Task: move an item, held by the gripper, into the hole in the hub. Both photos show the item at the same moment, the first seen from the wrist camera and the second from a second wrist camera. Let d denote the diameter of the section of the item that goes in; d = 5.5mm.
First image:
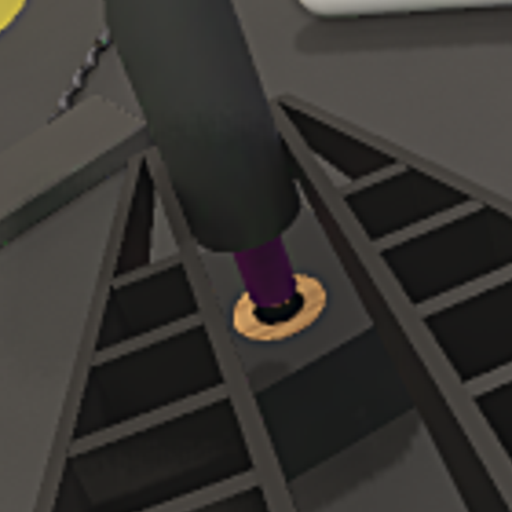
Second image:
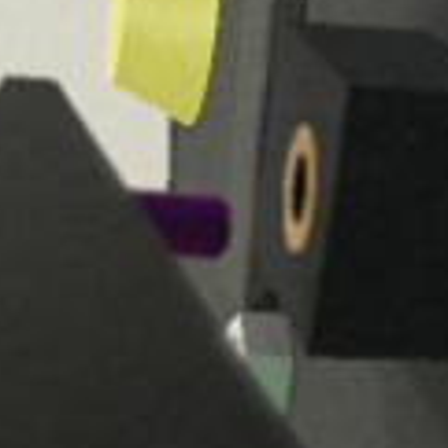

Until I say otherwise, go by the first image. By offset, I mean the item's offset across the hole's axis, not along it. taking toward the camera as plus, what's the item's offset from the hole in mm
+6.8 mm
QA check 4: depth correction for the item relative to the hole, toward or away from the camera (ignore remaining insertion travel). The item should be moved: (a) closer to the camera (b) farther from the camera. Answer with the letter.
b
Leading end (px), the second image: (227, 228)
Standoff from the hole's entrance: 7.0 mm
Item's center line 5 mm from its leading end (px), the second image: (165, 224)
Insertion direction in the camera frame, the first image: [0.39, 0.79, 0.47]
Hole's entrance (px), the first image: (278, 306)
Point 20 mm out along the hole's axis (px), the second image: (65, 172)
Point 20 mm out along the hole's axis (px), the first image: (228, 167)
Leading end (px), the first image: (275, 295)
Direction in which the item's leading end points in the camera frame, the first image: [0.39, 0.79, 0.47]
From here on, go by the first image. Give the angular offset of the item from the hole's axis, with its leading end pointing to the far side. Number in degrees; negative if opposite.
0
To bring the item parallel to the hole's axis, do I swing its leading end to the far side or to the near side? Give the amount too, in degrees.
0 deg
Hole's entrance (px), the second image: (299, 188)
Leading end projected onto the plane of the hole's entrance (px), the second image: (312, 232)
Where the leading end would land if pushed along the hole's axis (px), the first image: (291, 342)
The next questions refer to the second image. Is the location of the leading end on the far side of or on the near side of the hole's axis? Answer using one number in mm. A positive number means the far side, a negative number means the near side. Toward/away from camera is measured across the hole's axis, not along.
-5.7
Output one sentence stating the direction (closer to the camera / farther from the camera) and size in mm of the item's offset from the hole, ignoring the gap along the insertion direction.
The item is 5.7 mm closer to the camera.
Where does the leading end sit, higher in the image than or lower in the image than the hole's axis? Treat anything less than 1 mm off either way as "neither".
Lower
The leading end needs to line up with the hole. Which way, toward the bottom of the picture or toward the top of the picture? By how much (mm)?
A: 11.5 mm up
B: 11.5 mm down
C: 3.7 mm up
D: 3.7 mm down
C
